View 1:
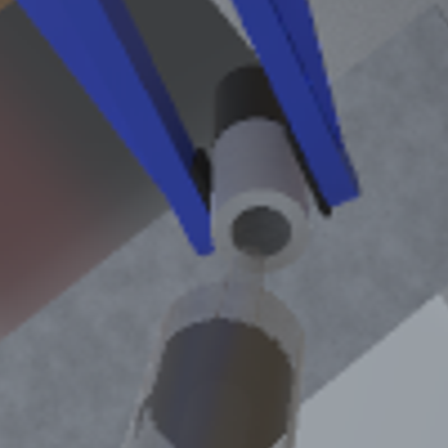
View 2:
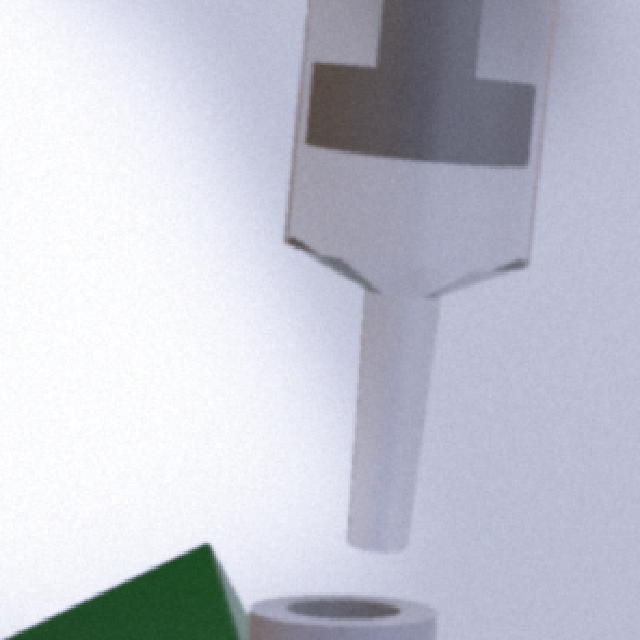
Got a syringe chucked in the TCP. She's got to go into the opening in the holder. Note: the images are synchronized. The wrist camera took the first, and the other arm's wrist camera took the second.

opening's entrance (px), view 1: [260, 232]
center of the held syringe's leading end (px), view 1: [248, 260]
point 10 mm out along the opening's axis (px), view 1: [262, 273]
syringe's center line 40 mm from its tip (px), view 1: [214, 428]
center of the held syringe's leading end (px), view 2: [377, 544]
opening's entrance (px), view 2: [344, 609]
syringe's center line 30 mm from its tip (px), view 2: [417, 149]
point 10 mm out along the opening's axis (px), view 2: [351, 474]
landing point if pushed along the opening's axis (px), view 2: [373, 609]
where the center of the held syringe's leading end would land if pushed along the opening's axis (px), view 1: [248, 241]
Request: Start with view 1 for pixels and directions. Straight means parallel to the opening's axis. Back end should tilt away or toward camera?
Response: away
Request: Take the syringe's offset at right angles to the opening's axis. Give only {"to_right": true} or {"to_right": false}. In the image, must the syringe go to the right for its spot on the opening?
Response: {"to_right": true}
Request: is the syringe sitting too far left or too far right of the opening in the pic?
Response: too far left
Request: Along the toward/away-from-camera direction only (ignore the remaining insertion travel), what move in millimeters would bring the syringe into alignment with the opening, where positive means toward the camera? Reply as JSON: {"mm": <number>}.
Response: {"mm": 1}
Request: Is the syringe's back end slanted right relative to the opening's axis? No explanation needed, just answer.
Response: no
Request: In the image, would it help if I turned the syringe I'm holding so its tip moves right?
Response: No
